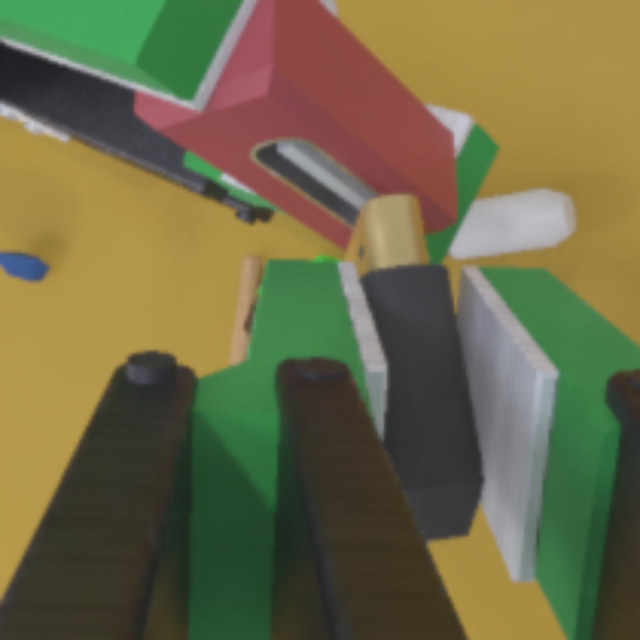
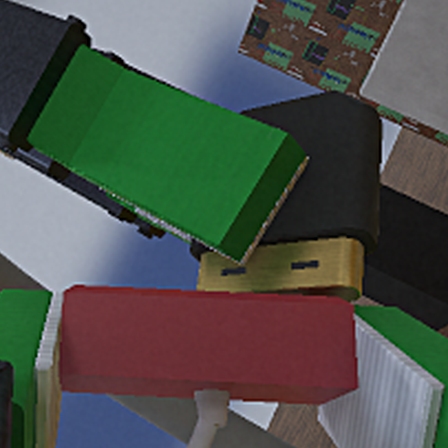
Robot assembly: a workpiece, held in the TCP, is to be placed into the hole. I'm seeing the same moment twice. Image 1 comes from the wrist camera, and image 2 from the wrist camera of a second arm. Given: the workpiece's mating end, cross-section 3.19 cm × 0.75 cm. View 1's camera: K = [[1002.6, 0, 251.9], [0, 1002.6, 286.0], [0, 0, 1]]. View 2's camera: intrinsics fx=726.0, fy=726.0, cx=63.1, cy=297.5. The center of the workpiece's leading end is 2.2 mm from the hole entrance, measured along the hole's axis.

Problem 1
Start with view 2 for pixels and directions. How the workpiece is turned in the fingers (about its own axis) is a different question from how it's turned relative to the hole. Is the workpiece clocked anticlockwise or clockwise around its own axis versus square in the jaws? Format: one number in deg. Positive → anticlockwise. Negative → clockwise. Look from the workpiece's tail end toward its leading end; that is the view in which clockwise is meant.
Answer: 0
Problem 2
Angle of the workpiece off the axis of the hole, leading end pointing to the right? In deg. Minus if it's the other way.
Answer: -7
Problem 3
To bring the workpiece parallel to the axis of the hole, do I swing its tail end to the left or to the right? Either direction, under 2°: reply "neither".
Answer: left
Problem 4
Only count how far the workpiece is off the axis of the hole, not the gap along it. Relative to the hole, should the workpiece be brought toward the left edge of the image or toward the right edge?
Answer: It should be brought toward the left edge.
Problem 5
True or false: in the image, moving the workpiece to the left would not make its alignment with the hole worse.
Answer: True
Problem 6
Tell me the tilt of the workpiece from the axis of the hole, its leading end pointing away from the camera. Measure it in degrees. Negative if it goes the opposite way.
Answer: -6
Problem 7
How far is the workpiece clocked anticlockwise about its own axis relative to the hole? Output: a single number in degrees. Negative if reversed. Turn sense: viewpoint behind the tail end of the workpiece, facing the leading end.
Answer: -35
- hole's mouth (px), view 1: (335, 190)
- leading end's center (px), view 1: (376, 233)
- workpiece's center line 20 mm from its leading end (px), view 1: (398, 368)
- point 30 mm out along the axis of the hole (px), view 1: (334, 406)
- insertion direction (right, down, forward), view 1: [0.03, -0.94, 0.33]
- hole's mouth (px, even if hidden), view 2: (212, 306)
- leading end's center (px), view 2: (273, 298)
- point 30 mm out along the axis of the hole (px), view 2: (212, 164)
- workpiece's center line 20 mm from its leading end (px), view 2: (282, 207)
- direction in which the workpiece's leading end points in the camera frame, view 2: [-0.19, 0.92, -0.35]
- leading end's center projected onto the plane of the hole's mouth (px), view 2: (273, 309)
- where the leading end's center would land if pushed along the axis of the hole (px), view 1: (376, 219)
